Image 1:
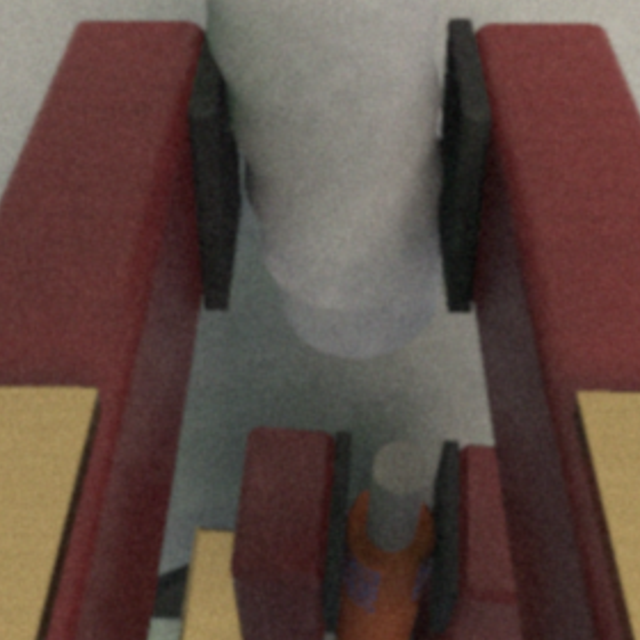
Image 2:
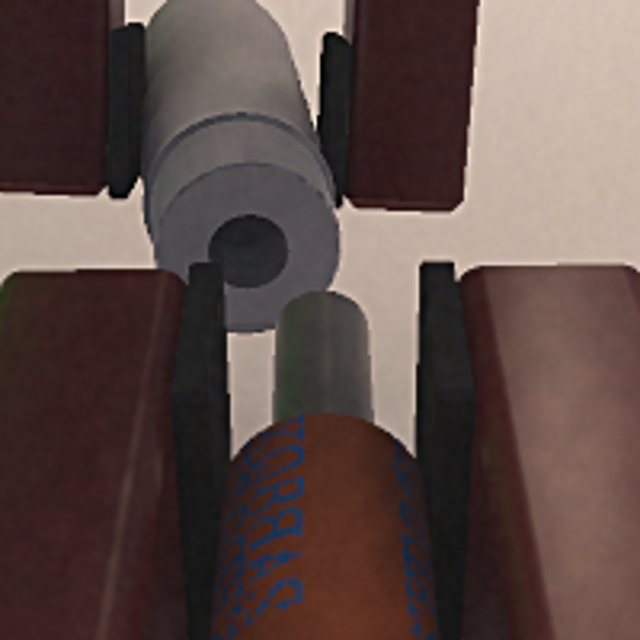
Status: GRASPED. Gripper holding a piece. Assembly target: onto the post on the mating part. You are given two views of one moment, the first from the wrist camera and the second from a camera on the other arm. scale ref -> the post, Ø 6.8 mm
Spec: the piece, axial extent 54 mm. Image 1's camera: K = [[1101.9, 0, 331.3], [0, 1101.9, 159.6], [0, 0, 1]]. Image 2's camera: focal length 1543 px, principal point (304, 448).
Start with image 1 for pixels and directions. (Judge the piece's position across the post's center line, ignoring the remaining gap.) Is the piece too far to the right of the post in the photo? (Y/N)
N
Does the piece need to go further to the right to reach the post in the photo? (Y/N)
Y
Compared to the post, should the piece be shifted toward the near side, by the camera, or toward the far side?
Toward the near side, 7.2 mm.
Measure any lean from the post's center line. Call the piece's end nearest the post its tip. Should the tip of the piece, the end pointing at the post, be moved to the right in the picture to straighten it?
No
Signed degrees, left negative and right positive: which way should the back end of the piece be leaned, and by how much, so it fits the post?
+6.8°
